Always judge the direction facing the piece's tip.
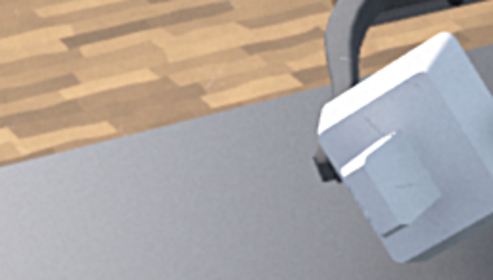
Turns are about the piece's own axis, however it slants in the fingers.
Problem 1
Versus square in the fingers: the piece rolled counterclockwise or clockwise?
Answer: counterclockwise
